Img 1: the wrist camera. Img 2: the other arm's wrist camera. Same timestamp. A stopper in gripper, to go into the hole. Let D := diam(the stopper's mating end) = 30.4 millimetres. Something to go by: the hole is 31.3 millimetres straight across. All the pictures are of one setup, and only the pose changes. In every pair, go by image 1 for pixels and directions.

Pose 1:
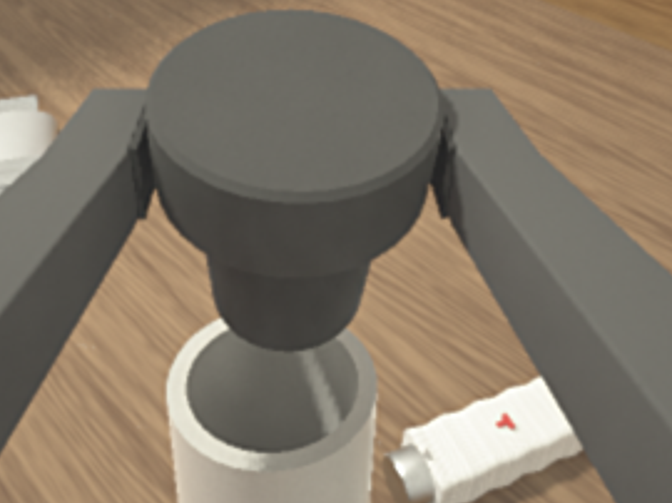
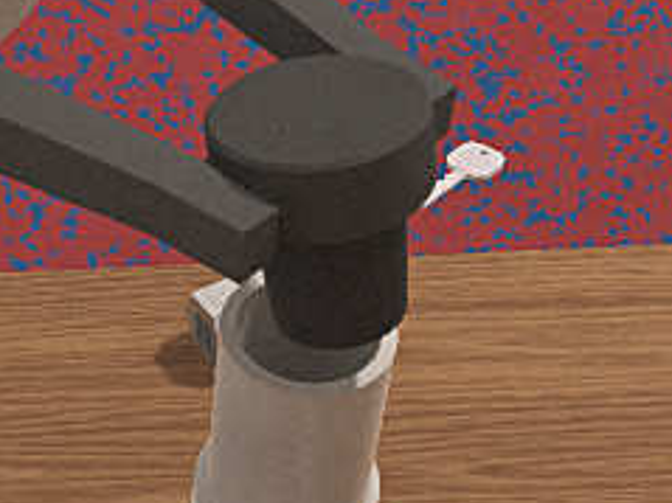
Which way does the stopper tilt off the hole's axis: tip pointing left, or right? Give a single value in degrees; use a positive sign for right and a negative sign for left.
-2
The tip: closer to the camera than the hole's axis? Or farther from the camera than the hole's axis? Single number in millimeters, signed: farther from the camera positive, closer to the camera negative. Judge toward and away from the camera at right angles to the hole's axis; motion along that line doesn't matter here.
8.5
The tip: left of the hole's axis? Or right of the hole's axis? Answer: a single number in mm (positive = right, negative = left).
2.9
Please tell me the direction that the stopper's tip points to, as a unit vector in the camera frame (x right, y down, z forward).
[-0.06, 0.76, 0.65]

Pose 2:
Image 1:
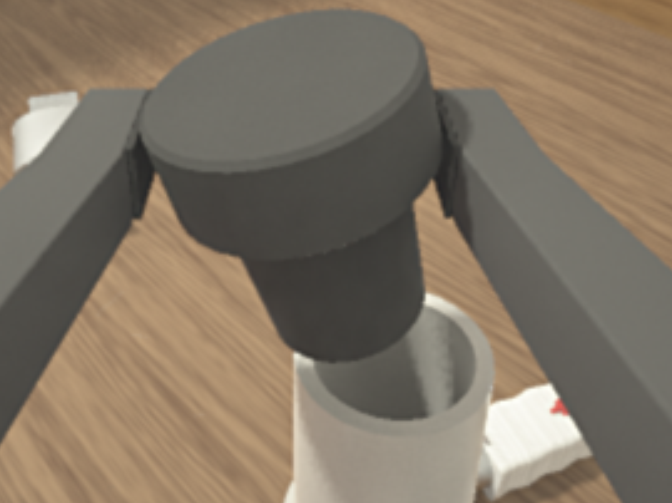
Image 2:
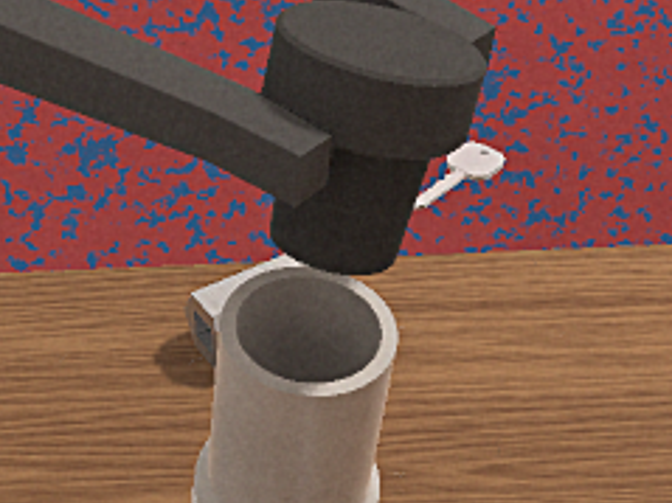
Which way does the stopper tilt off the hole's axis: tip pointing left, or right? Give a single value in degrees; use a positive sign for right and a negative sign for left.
14
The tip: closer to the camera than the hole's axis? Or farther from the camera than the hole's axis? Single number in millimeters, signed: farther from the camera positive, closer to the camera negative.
-4.5
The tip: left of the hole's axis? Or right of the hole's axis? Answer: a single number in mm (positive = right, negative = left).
-8.9
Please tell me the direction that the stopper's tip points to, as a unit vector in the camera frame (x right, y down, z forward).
[0.23, 0.83, 0.51]

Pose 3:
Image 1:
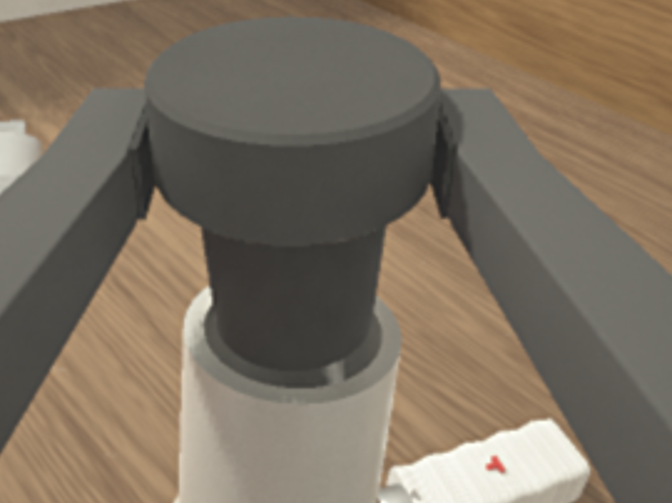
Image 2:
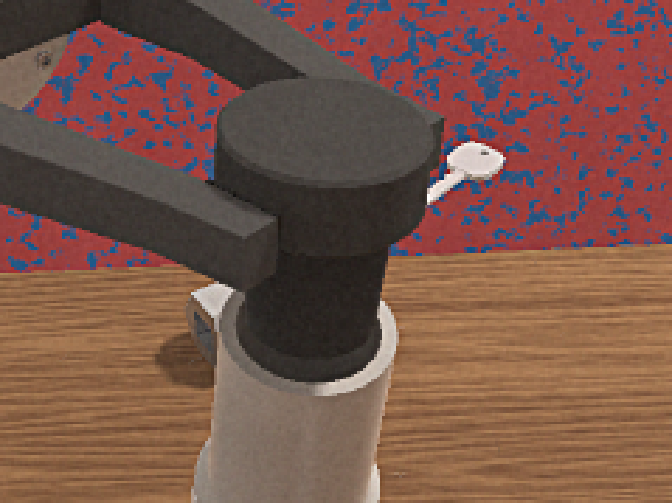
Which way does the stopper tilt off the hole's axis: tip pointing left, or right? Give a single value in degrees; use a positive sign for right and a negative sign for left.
4
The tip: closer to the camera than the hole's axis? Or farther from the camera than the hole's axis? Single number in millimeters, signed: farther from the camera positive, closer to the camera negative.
0.0
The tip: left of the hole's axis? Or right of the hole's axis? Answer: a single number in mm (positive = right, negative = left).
-0.1
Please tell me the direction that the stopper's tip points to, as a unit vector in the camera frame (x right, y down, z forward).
[-0.02, 0.89, 0.46]

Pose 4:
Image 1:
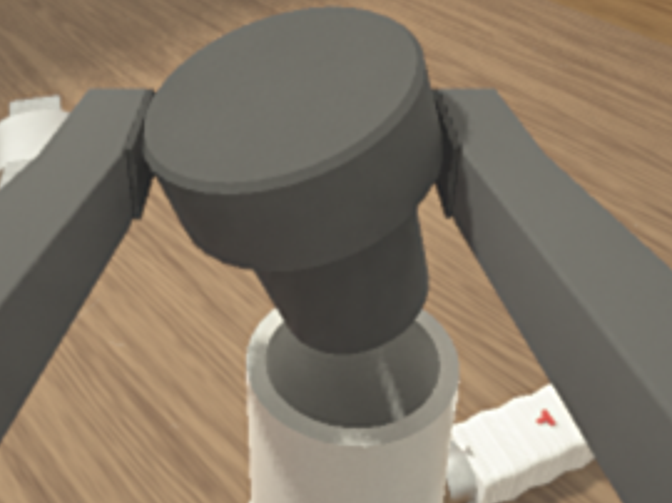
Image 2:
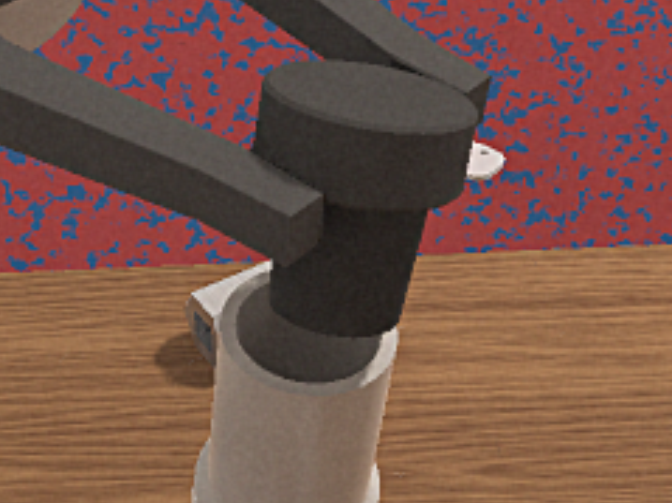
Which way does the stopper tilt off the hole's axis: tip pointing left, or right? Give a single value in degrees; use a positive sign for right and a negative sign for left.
15
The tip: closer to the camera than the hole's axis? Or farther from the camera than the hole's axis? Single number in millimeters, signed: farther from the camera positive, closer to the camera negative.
5.7
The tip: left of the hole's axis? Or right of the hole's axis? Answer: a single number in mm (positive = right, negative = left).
-0.3
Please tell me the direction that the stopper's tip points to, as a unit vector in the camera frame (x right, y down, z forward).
[0.26, 0.77, 0.58]

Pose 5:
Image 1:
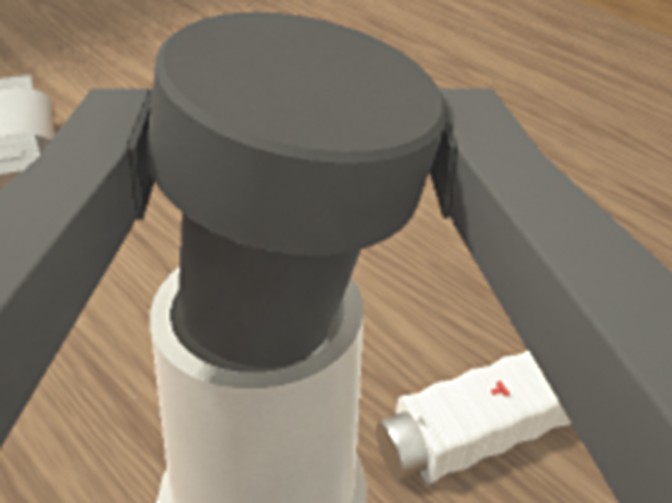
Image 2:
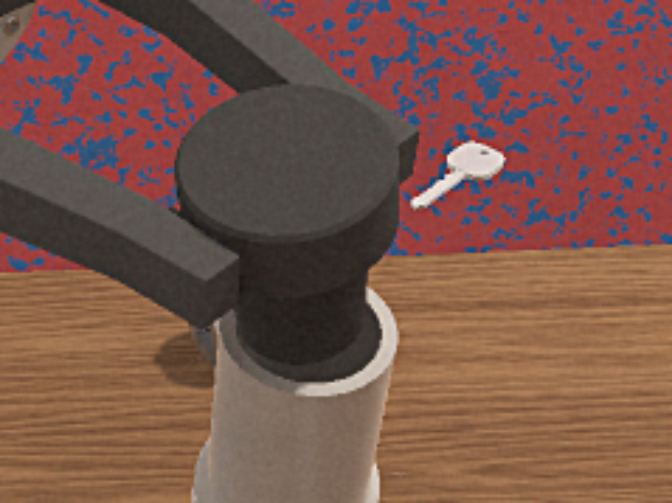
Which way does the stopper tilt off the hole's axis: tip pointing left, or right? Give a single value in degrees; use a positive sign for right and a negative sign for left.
-10
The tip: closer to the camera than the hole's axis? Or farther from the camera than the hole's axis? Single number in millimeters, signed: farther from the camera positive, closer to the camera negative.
-2.5
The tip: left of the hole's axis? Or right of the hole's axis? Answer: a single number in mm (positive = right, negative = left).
-0.2
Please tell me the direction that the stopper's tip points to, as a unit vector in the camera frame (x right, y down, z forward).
[-0.20, 0.85, 0.49]

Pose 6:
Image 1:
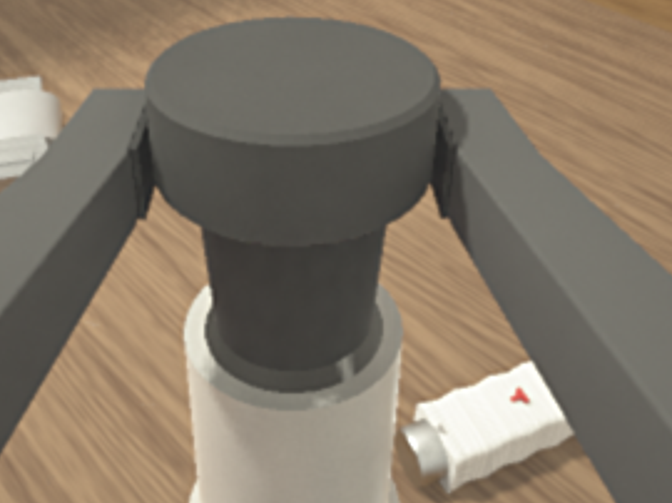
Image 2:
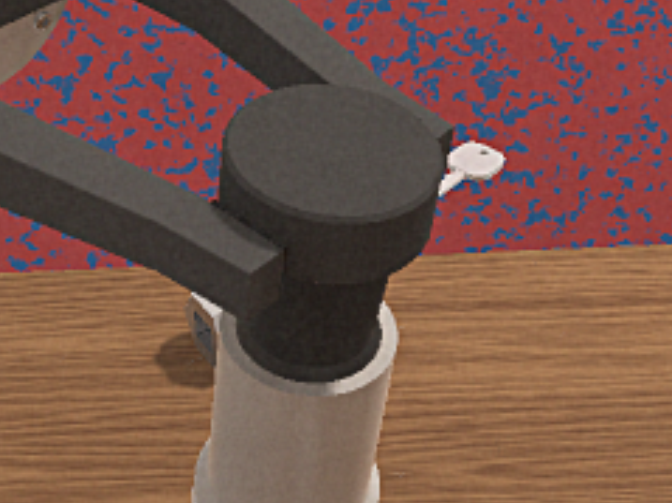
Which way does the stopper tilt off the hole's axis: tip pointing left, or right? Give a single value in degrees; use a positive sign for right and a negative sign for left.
0
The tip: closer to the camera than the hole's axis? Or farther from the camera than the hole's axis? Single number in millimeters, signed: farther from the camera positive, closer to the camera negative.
0.0
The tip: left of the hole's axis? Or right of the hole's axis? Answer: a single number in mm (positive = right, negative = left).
0.0
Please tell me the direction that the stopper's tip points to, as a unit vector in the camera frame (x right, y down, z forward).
[-0.02, 0.89, 0.46]
